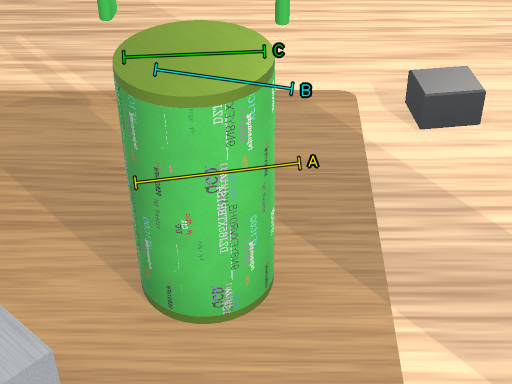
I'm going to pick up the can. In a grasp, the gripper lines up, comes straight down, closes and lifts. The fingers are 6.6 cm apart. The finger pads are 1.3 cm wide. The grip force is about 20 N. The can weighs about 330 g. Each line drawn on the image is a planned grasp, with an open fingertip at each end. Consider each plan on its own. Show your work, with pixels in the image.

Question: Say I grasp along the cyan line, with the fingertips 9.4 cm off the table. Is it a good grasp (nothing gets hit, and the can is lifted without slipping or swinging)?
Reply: Open fingertips: (155, 69) and (291, 88)
Way in: clear.
The fingers overlap it by 2.8 cm from their tips.
They meet a corner or a slope.
That's too steep for friction to hold.
Answer: No

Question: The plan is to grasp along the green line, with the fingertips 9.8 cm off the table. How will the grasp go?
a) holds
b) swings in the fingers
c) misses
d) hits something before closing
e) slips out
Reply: Open fingertips: (123, 57) and (264, 51)
Way in: clear.
Between the pads: nothing. They close 0.7 cm to the side of it.
Answer: c
